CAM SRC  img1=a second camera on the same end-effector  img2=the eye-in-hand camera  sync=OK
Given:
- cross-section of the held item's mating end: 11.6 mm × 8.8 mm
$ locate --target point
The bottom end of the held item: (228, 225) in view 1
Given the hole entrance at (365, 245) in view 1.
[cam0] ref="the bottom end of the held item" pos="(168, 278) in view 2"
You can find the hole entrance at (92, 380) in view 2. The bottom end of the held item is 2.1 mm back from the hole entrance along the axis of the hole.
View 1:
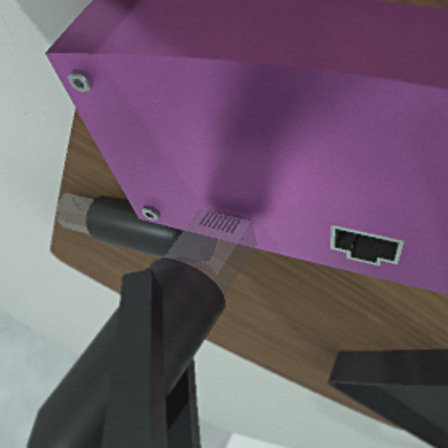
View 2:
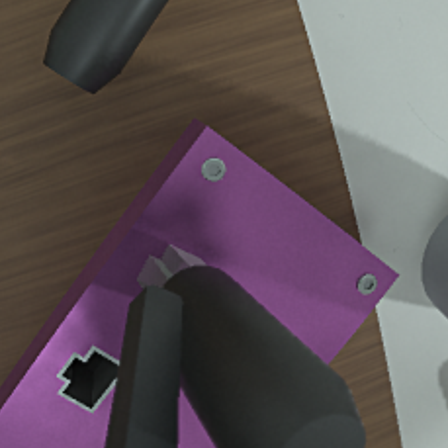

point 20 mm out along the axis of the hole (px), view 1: (336, 347)
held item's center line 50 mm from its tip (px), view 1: (73, 444)
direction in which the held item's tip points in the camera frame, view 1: [0.54, -0.68, 0.49]
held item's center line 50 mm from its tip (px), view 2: (296, 436)
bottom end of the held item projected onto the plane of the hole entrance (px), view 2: (168, 274)
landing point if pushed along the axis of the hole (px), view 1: (232, 217)

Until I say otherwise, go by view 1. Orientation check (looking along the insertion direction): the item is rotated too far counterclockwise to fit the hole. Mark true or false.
True

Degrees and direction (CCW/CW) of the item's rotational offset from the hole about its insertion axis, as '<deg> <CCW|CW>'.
7 CCW

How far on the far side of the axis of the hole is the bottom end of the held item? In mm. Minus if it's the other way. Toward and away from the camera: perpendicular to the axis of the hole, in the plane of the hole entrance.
+6.7

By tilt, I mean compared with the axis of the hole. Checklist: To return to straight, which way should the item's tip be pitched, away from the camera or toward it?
The tip should be pitched 7° toward the camera.

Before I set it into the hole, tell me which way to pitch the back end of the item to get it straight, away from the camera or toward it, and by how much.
Away from the camera by 7°

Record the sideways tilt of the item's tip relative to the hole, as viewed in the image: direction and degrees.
Right, 8°

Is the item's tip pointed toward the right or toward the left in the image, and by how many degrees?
Toward the right, 8°

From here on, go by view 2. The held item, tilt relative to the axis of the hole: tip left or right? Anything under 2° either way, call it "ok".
left
